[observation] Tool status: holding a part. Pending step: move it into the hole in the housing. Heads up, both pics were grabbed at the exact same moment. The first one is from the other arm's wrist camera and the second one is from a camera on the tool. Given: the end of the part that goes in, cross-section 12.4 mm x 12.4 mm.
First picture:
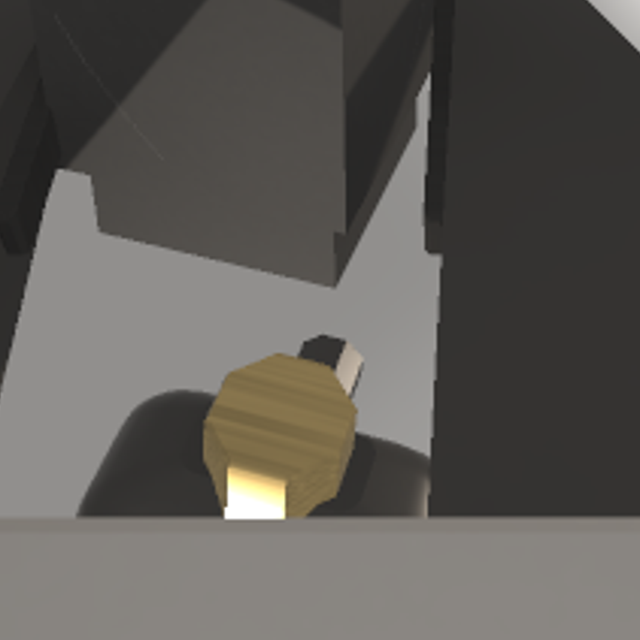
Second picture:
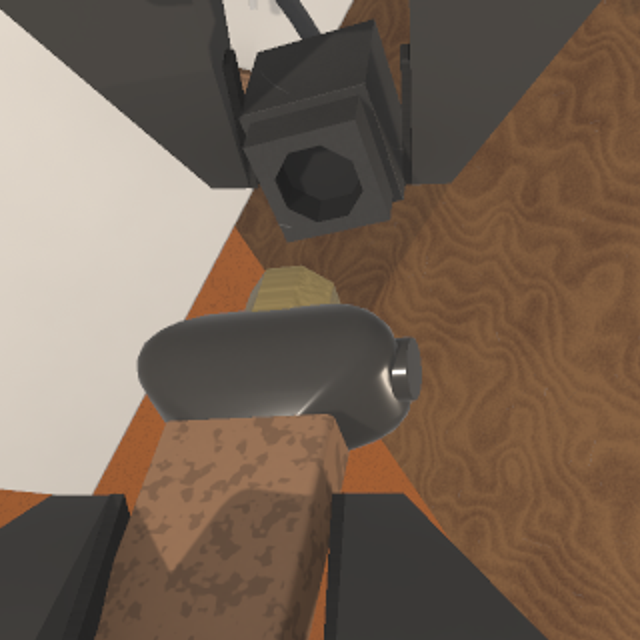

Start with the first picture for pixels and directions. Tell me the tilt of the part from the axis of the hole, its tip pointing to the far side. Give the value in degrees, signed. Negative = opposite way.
-2
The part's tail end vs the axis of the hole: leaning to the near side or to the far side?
far side
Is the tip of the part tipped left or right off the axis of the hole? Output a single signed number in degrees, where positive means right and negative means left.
5
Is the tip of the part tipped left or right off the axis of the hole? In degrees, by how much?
right, 5 deg
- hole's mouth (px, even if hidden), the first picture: [266, 177]
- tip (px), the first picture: [282, 411]
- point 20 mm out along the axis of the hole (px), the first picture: [277, 353]
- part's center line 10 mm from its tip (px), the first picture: [277, 480]
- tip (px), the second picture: [298, 299]
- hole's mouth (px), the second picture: [318, 185]
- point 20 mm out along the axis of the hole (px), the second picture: [304, 266]
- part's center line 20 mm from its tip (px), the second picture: [266, 406]
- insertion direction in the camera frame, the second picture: [0.07, -0.80, 0.60]
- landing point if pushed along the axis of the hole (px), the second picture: [319, 185]
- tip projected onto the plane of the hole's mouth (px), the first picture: [267, 177]
